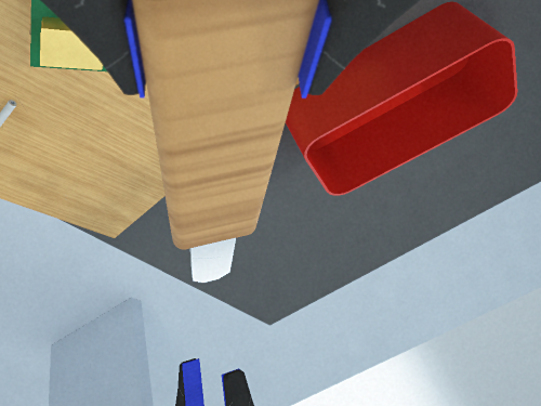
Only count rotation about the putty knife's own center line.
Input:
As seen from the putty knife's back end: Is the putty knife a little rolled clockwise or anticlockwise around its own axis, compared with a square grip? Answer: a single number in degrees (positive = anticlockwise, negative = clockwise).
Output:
13
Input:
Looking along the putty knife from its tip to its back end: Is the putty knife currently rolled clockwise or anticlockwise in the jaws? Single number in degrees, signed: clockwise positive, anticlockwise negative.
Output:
13
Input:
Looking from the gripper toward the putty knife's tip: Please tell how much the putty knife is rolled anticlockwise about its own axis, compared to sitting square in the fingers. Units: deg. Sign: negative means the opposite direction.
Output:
13
